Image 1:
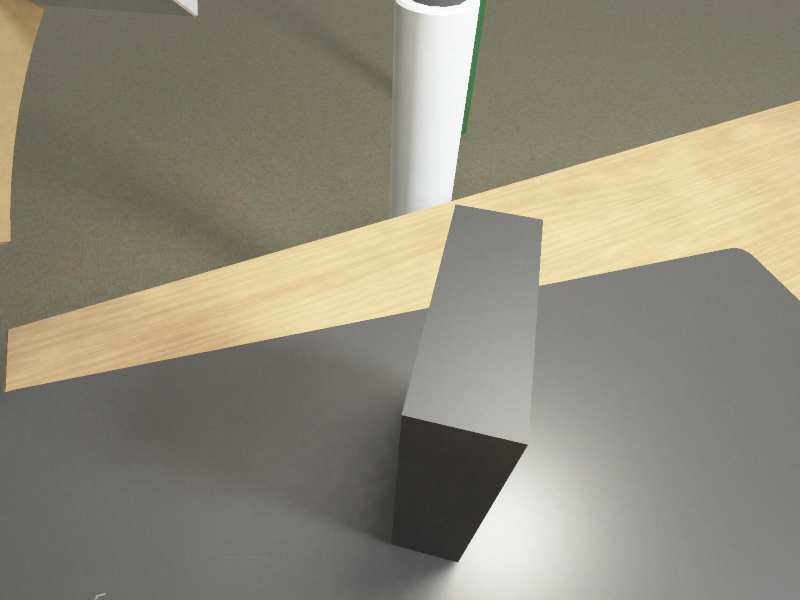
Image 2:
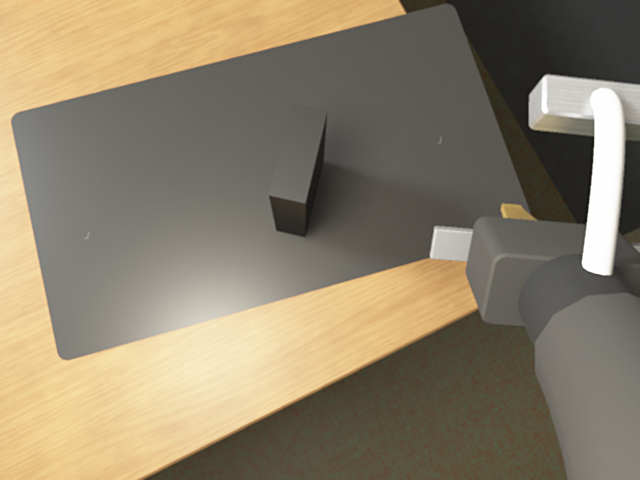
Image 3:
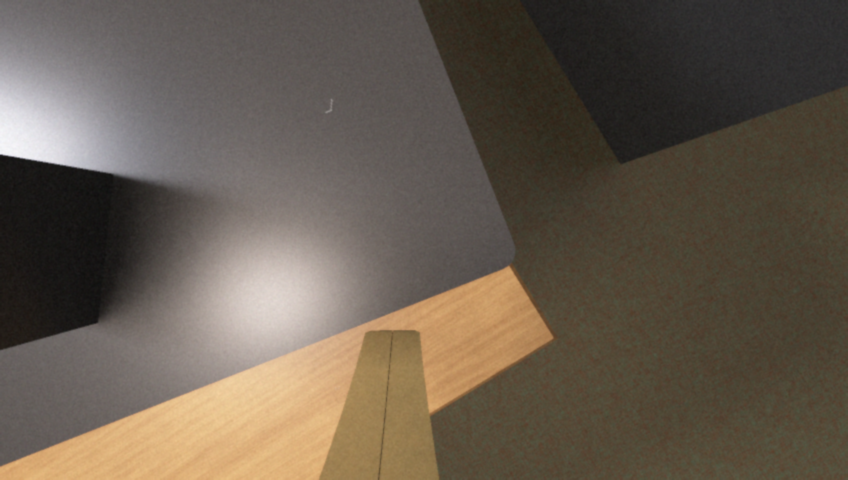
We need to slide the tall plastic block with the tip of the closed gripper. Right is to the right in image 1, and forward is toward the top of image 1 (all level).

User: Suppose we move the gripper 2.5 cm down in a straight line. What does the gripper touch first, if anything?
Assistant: Nothing
